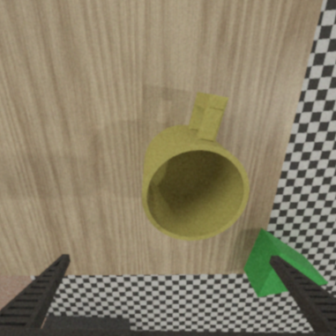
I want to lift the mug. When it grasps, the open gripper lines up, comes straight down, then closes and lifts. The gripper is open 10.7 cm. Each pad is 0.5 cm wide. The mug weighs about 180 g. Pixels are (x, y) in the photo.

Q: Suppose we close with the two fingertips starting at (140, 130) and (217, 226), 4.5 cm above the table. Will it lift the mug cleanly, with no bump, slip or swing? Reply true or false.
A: true
